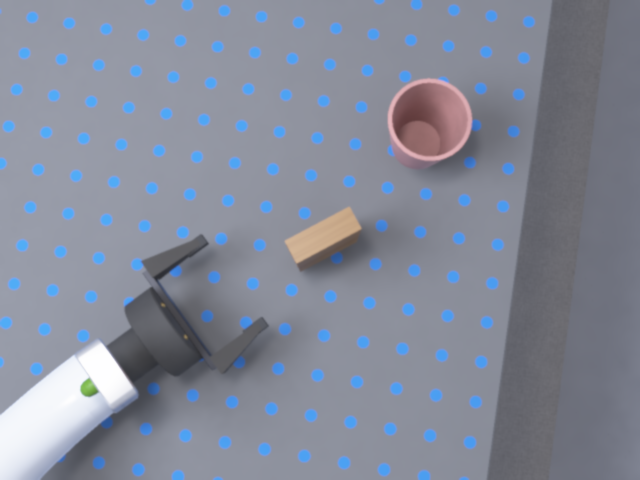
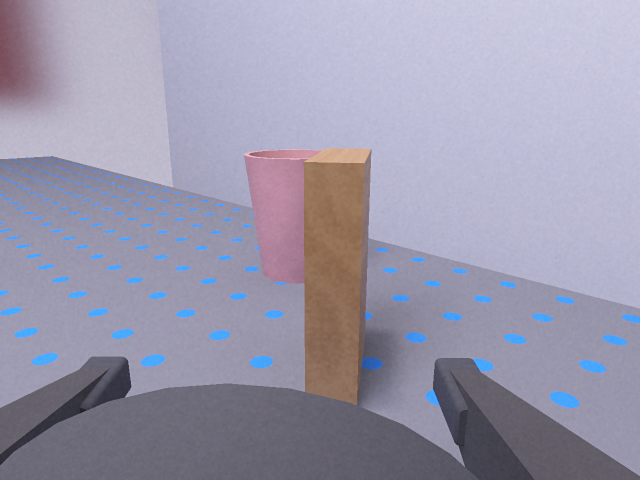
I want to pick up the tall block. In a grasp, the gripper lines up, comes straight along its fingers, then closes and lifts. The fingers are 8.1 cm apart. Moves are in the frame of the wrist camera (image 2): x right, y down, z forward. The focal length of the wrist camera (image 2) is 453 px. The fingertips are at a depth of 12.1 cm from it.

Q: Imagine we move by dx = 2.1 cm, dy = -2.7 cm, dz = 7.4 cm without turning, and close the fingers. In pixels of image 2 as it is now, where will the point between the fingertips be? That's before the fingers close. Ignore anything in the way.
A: (345, 259)

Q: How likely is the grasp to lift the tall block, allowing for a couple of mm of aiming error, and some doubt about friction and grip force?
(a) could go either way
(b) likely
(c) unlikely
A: b

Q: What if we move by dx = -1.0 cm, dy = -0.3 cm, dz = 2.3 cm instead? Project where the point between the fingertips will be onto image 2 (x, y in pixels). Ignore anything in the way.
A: (256, 342)

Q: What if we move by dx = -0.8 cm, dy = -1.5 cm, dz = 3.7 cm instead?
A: (269, 298)

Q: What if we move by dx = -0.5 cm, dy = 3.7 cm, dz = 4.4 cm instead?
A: (278, 439)

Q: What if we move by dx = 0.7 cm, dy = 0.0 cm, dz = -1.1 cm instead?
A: (305, 387)

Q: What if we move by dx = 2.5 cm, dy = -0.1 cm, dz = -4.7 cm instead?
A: (412, 449)

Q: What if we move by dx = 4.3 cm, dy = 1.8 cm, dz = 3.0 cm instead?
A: (418, 402)

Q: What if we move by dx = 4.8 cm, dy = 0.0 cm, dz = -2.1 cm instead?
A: (490, 401)
